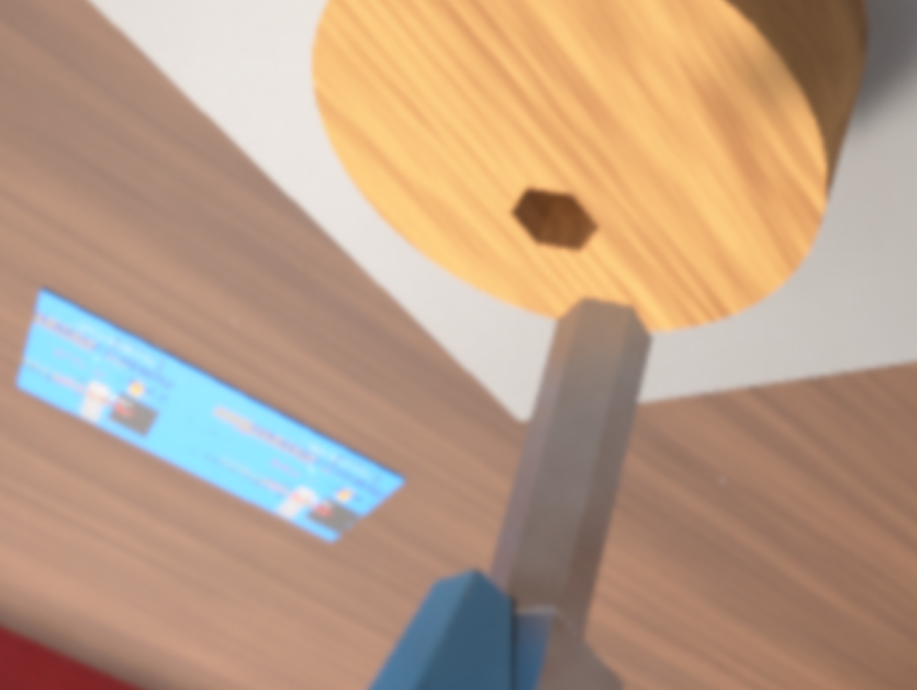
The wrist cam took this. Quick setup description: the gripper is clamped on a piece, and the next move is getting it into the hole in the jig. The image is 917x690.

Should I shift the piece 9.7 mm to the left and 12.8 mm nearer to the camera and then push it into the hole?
Not yet. That move goes the wrong way. Swing the piece's tail end 4° to the left and 4° further from the camera, pivoting on its tip. Roll it 8° anticlockwise, as seen from its tail end. Shift the piece 9.7 mm to the left and 12.8 mm further from the camera. Then guide it straight in.
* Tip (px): [604, 328]
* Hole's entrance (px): [554, 220]
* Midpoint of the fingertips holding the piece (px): [532, 642]
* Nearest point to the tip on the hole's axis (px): [503, 357]
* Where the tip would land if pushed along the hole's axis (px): [655, 181]
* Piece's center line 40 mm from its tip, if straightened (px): [491, 656]
